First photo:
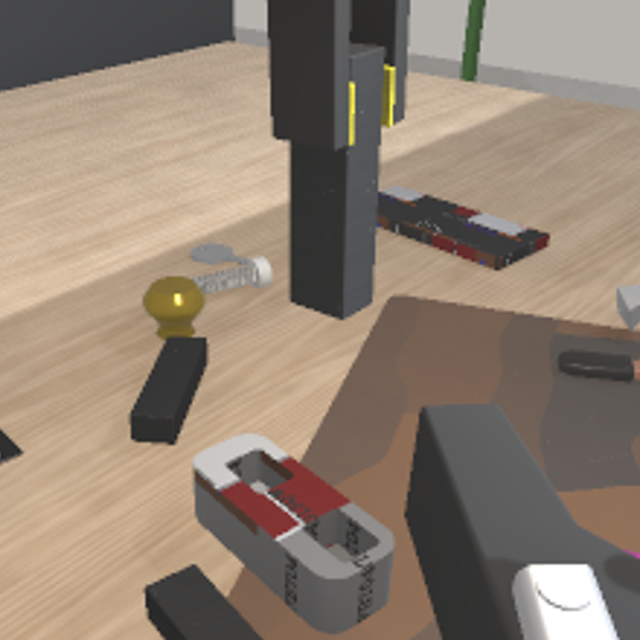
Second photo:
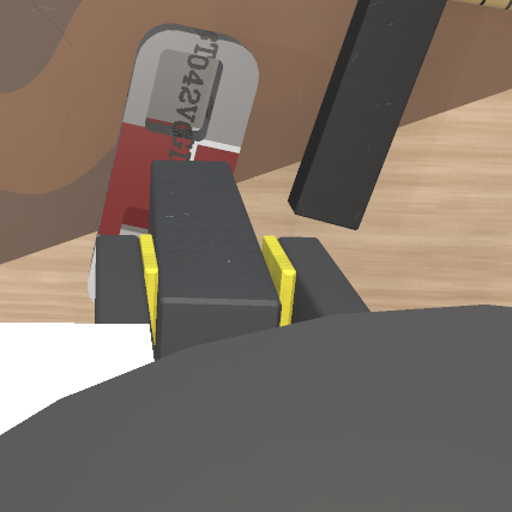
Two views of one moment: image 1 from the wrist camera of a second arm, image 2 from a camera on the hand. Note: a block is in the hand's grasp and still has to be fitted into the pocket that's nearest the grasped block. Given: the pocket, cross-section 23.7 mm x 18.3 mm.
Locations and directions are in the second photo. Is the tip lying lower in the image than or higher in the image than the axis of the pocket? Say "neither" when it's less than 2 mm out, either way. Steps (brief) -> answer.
Tip at (187, 210), pocket at (183, 96)
Gap along the axis ≈ 87.4 mm
Pushed straight in, it lands at (174, 132)
Its miss has a component of 36.4 px toward the bottom of the picture
Scale that way ≈ 3.49 px/mm
Offset = 36.4 / 3.49 = 10.4 mm
Answer: Lower
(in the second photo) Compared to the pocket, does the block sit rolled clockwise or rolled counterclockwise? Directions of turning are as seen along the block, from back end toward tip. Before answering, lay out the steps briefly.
Across its tip, its midline runs from (151, 209) to (222, 211)
Matched to the pocket, that would run from (152, 203) to (221, 217)
So it's rolled about 11° counterclockwise
Answer: Counterclockwise
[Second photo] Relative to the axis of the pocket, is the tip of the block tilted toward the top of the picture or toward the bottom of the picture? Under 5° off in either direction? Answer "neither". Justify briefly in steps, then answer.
Tip at (187, 210)
50 mm back along its center line: (202, 302)
If it were straight, that would be at (200, 294)
The difference has a component of 7.3 px toward the bottom of the picture
At about 6.02 px/mm, that's 7.3 / 6.02 = 1.2 mm
Its back end leans asin(1.2 / 50) = 1° that way, so its tip points toward the top of the picture
Answer: neither
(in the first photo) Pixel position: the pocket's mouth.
(340, 534)
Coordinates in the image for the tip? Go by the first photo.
(331, 303)
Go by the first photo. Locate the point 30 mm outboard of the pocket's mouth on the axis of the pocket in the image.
(344, 467)
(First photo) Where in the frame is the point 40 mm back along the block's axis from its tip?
(333, 177)
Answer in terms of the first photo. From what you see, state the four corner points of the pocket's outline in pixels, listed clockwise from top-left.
(299, 527), (337, 507), (382, 542), (344, 564)
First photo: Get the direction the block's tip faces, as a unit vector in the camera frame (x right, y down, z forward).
[0.04, 0.86, 0.52]
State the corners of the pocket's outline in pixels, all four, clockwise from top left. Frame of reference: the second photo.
(162, 47), (225, 61), (204, 142), (143, 129)
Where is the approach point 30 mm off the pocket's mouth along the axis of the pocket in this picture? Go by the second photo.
(187, 113)
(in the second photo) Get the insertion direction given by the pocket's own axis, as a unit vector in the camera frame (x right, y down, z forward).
[0.08, -0.38, 0.92]
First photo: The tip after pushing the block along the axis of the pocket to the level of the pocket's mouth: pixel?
(320, 518)
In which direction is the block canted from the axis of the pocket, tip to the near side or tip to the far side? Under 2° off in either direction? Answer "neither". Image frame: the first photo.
neither
